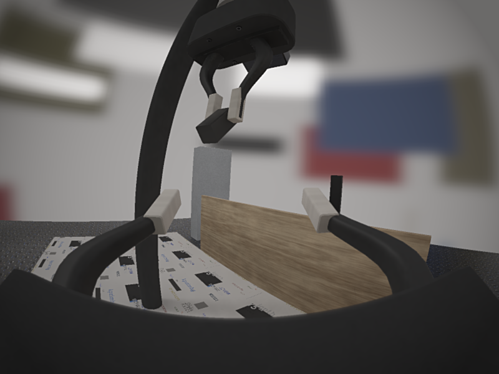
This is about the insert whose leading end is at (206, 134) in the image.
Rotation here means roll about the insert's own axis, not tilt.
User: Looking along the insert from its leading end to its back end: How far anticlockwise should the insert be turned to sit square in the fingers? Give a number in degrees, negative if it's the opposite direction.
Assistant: 2
